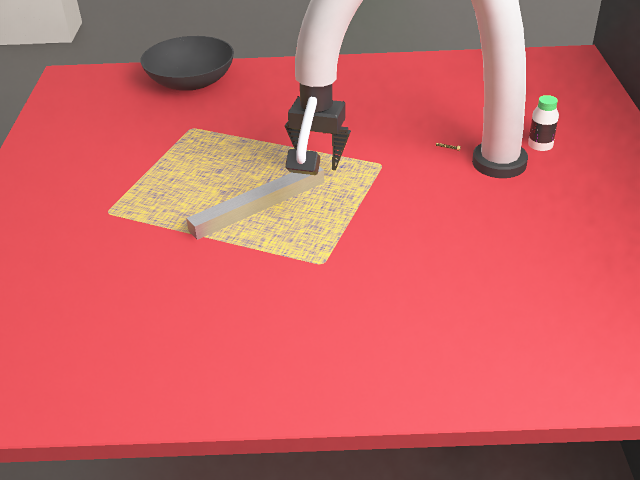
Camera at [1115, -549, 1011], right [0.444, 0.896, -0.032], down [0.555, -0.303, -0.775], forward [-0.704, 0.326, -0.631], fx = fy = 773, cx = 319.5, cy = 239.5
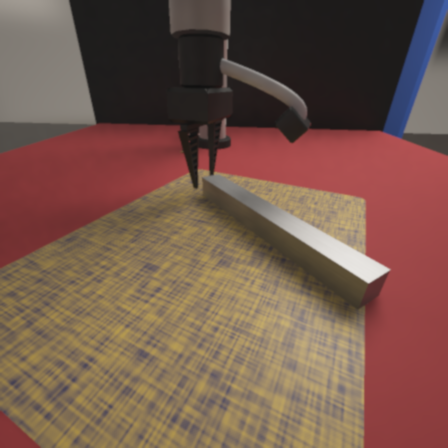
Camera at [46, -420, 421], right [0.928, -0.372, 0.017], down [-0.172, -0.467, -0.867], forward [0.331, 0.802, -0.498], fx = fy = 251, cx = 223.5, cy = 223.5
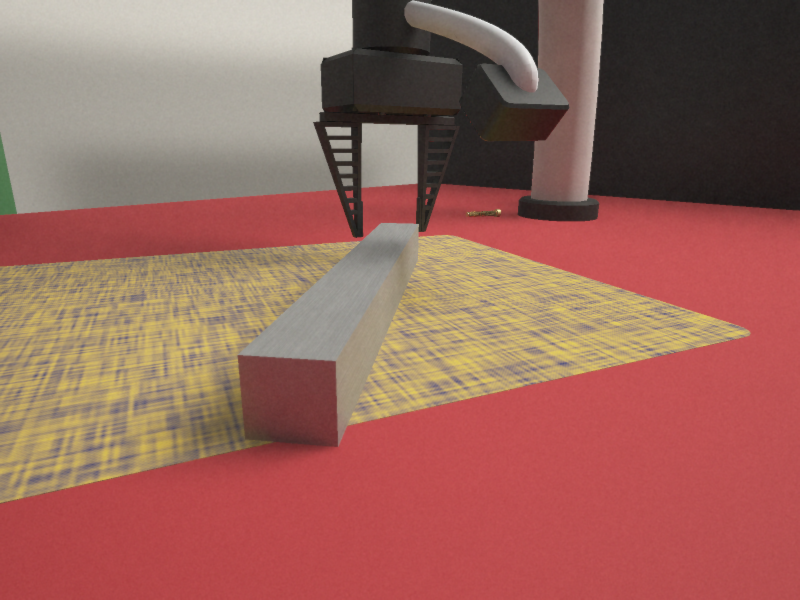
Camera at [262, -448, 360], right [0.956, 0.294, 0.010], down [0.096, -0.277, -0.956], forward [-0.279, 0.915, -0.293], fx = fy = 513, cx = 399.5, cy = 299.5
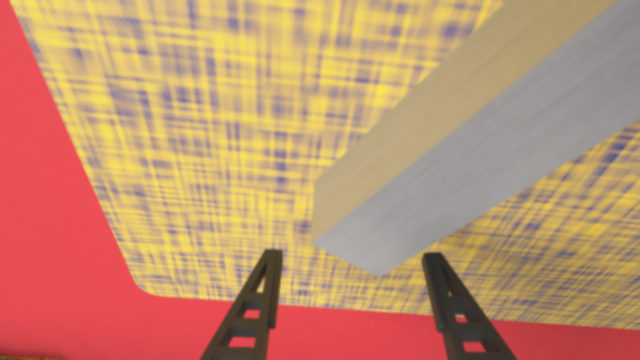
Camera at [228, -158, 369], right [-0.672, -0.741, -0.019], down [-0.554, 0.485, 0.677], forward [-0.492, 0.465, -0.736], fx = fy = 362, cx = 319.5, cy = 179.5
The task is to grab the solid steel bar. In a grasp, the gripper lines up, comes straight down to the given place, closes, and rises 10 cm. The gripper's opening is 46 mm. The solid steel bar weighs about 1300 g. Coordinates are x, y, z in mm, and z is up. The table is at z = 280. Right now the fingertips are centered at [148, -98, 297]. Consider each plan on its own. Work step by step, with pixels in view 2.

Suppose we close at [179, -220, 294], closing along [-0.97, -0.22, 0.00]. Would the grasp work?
Open fingertips: [250, 224] and [282, 213]
Their height above the table: 14 mm
Way in: clear.
The fingers overlap it by 12 mm from their tips.
Width at the pads: 26 mm
Once gripped, the pads press on it head-on.
Weight: about 1300 g
Center of mass: [265, 219], 0 mm horizontally from the middle of where it's gripped
The pads can hold that.
Answer: Yes

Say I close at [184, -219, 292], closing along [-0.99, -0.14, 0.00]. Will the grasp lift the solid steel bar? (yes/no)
Open fingertips: [253, 223] and [286, 214]
Their height above the table: 12 mm
Way in: clear.
The fingers overlap it by 13 mm from their tips.
Width at the pads: 26 mm
Once gripped, the pads press on it head-on.
Weight: about 1300 g
Center of mass: [265, 219], 1 mm horizontally from the middle of where it's gripped
The pads can hold that.
Answer: yes

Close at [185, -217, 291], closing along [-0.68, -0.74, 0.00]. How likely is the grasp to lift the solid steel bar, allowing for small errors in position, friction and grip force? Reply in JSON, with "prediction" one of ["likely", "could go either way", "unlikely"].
Open fingertips: [266, 229] and [274, 210]
Their height above the table: 11 mm
Way in: a finger hits the solid steel bar at [265, 217].
Answer: {"prediction": "unlikely"}

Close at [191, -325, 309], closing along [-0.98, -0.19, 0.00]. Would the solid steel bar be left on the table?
Open fingertips: [339, 274] and [376, 253]
Their height above the table: 29 mm
Way in: clear.
Between the pads: nothing. They close 3 mm short of it.
Answer: Yes.

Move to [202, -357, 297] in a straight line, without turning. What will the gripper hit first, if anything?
Path of the gripper's tip: [204, 181] to [406, 303]
Height above the table: 17 mm to 17 mm
After 18 mm, a finger hits the solid steel bar at [218, 174].
Answer: The solid steel bar

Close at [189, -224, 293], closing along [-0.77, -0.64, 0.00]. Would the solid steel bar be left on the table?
Open fingertips: [271, 229] and [284, 211]
Their height above the table: 13 mm
Way in: a finger hits the solid steel bar at [270, 218].
Answer: Yes

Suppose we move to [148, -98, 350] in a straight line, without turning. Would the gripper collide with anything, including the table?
Path of the gripper's tip: [204, 181] to [203, 142]
Height above the table: 17 mm to 70 mm
Nothing is in the way.
Answer: No

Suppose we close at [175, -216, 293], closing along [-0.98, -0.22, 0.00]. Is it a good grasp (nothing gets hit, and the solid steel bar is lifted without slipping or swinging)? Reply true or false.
Open fingertips: [245, 224] and [277, 213]
Their height above the table: 13 mm
Way in: clear.
The fingers overlap it by 13 mm from their tips.
Width at the pads: 26 mm
Once gripped, the pads press on it head-on.
Weight: about 1300 g
Center of mass: [265, 219], 4 mm horizontally from the middle of where it's gripped
The pads can hold that.
Answer: true
